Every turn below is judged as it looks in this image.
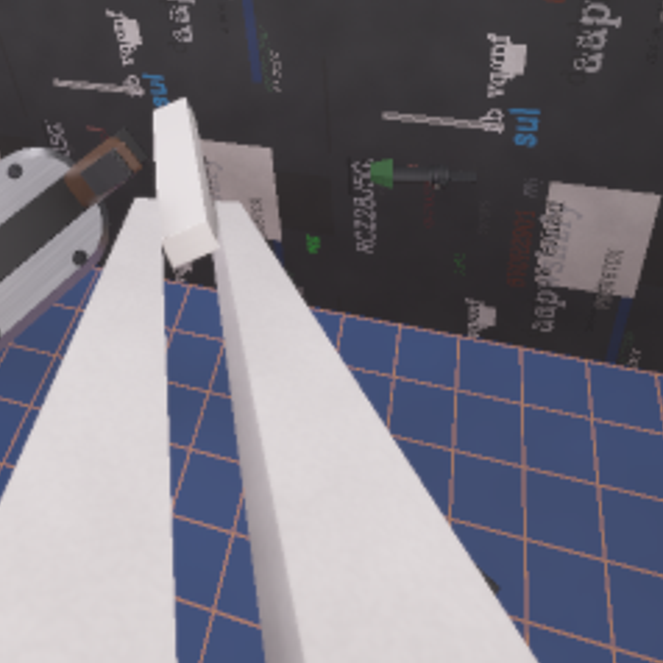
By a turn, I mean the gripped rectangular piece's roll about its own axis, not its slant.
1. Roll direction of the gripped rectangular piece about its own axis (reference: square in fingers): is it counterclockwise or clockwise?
counterclockwise
